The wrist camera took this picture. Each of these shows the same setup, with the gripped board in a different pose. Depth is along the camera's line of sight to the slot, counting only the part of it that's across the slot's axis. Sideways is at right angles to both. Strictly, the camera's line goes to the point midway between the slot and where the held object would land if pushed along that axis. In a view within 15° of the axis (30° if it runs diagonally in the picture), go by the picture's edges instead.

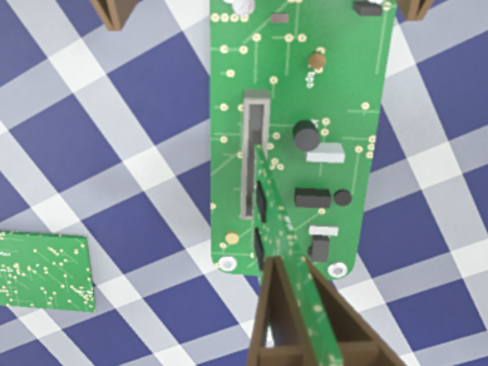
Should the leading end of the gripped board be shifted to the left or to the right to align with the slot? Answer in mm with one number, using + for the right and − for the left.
0

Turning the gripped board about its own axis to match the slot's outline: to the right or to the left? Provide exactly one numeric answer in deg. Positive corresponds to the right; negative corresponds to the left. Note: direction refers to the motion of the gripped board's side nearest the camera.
0

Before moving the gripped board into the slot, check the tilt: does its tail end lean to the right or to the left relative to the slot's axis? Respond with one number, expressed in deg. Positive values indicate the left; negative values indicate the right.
-9
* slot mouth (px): [254, 163]
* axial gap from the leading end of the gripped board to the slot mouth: 3 mm

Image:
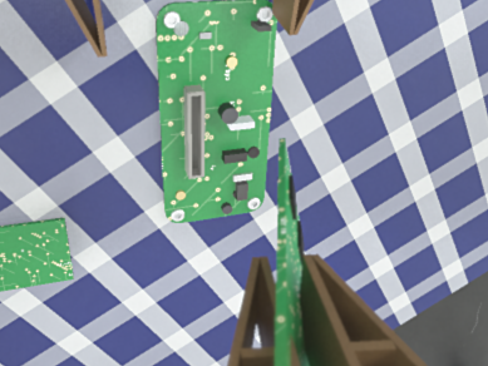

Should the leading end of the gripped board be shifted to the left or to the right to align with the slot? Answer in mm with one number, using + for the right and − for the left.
-18

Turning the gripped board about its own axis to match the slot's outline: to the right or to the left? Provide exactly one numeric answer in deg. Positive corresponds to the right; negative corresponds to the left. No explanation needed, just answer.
13

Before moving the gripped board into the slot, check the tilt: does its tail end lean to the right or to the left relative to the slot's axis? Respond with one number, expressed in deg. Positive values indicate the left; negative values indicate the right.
21
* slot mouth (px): [196, 137]
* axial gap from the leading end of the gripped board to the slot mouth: 58 mm

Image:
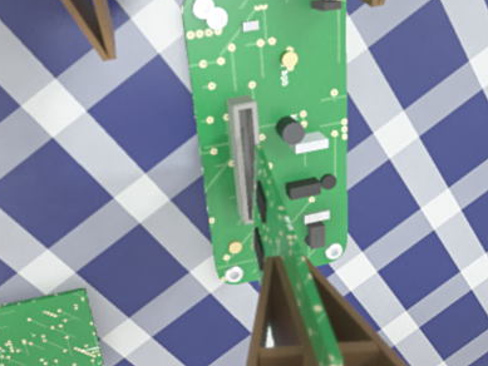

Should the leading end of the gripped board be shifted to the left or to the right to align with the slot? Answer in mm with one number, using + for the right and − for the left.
3

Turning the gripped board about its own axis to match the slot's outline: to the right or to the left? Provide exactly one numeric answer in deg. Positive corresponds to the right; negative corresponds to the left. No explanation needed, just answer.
-6

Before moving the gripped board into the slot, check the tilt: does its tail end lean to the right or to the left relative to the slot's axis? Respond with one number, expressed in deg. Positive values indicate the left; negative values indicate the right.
9
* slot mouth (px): [250, 166]
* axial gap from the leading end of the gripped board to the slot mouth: 7 mm

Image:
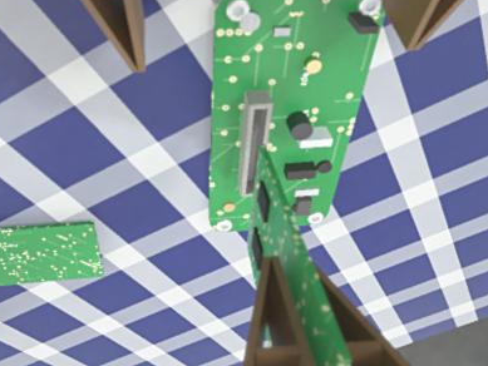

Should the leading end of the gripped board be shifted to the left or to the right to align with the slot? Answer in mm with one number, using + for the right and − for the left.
3

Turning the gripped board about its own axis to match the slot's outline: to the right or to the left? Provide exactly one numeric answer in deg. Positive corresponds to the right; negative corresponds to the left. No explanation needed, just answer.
-4
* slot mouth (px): [255, 154]
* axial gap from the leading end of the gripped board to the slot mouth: 17 mm

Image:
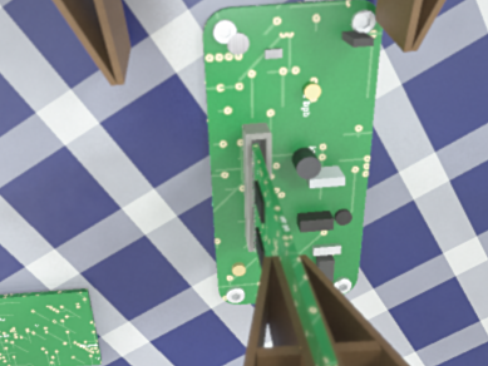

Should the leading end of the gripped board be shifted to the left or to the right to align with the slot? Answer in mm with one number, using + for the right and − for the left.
1

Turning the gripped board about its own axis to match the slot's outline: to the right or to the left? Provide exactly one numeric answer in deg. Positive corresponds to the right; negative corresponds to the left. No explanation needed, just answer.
0
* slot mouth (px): [259, 196]
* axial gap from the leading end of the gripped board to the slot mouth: 0 mm

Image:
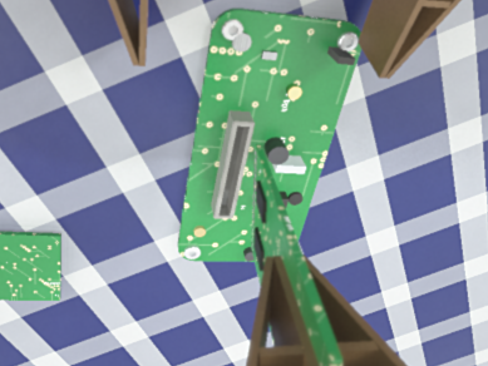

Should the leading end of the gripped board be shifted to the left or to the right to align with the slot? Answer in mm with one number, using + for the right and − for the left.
-4

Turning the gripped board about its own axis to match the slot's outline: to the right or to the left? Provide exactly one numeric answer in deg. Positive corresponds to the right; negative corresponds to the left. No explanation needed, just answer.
8

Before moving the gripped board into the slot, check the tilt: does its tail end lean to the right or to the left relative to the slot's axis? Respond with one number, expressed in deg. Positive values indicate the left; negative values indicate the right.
2
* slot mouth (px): [233, 173]
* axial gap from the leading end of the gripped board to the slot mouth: 20 mm

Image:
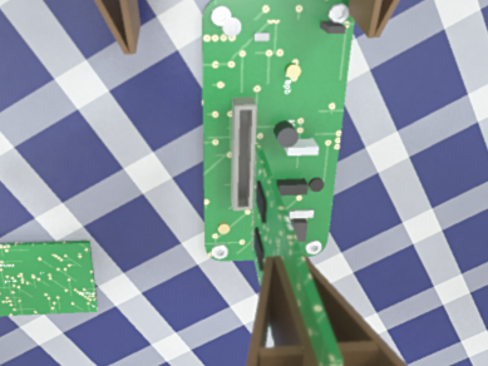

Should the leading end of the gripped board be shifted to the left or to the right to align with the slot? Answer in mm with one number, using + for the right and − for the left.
0

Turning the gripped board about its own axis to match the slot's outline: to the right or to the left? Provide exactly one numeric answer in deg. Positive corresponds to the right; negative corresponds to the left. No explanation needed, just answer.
0

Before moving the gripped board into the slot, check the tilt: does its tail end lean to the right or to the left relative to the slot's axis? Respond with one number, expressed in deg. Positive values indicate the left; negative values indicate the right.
0
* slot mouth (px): [244, 160]
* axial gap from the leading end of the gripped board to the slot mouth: 22 mm

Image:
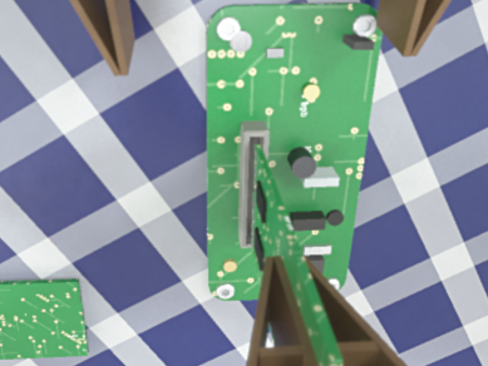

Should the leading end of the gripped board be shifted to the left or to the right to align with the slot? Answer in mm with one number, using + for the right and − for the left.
0

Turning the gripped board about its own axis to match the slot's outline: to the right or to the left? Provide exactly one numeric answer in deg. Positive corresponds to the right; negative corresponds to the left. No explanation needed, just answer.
0

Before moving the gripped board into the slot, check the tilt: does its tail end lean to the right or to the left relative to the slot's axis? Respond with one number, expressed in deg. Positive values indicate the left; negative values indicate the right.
0
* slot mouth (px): [254, 193]
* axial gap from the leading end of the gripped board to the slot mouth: 2 mm
